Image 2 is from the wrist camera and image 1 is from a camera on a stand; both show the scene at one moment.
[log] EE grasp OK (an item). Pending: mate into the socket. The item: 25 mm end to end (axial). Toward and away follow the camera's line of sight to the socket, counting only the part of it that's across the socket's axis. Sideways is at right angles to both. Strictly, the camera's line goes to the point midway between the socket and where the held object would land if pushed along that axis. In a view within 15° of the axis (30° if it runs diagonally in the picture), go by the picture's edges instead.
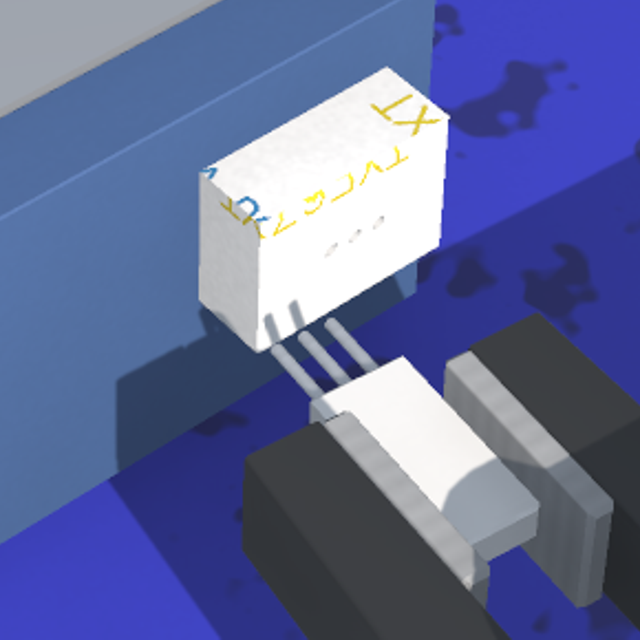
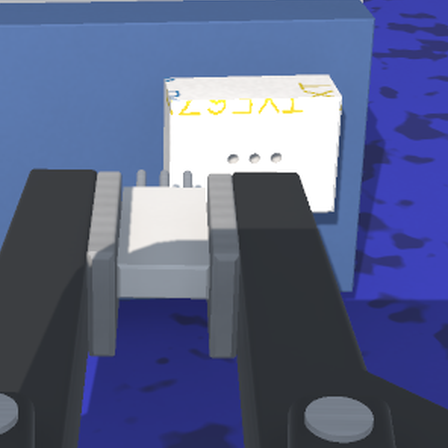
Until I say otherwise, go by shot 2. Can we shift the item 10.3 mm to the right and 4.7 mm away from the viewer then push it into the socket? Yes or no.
No. Swing the item's back end 6° to the right, pivoting on its leading end. Then make that move, and guide it straight in.
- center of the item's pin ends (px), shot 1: x=302, y=335
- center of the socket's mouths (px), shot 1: x=356, y=237
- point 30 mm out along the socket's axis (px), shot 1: x=617, y=461
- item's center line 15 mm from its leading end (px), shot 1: x=416, y=460
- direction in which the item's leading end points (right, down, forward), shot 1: [-0.53, -0.53, 0.66]
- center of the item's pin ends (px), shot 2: x=164, y=174
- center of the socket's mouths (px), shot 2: x=255, y=159
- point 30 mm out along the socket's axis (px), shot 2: x=305, y=286
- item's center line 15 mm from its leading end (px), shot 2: x=163, y=236
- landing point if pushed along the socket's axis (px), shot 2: x=159, y=150
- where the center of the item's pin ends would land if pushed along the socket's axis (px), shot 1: x=249, y=287
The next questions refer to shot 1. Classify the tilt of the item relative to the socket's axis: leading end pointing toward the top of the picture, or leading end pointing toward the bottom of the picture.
up
